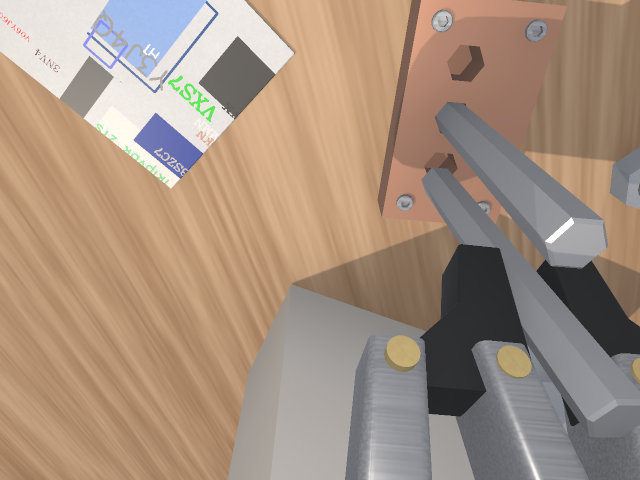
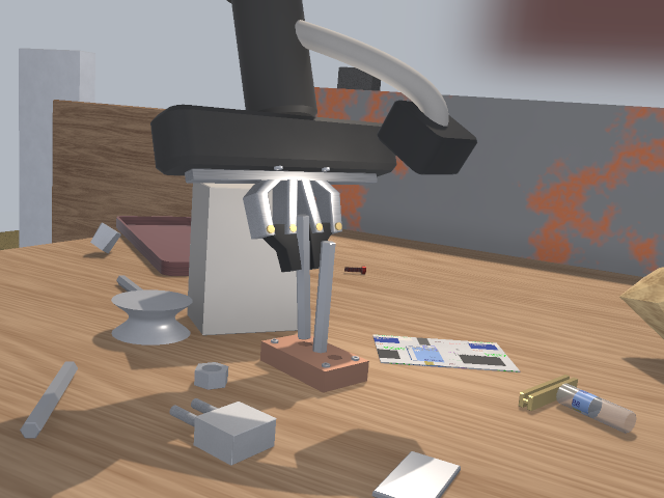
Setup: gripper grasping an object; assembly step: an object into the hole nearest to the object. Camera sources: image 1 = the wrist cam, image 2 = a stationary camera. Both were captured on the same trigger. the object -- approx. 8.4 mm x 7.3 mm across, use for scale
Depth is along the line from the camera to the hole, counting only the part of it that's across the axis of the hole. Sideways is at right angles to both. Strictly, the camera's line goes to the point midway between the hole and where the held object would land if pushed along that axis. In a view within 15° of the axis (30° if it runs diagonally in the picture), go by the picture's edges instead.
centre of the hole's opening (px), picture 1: x=440, y=167
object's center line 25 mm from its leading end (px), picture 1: x=471, y=227
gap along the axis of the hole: 3 mm
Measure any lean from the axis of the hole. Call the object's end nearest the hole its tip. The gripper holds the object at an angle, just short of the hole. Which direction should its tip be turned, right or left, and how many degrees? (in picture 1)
Right, 3 degrees
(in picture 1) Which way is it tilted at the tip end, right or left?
left
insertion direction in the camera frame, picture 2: [-0.08, 0.98, 0.18]
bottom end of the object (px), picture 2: x=304, y=337
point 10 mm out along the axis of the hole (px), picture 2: x=306, y=327
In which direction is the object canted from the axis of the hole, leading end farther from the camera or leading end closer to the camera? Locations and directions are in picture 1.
closer
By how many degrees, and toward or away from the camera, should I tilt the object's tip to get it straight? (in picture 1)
5 degrees, away from the camera.
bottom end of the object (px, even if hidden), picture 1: x=435, y=180
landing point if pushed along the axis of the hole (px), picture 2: x=303, y=342
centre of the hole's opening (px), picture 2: x=305, y=343
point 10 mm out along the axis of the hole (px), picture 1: x=450, y=181
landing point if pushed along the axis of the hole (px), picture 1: x=433, y=176
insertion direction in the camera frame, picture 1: [0.01, -0.50, 0.87]
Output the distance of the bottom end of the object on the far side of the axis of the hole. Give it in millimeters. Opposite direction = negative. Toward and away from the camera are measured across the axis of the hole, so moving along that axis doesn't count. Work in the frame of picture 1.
1
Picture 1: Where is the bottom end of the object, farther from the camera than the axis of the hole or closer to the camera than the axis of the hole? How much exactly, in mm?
1 mm farther
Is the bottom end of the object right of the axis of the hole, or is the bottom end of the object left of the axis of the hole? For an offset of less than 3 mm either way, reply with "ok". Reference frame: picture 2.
ok
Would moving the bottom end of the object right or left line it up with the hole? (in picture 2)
right
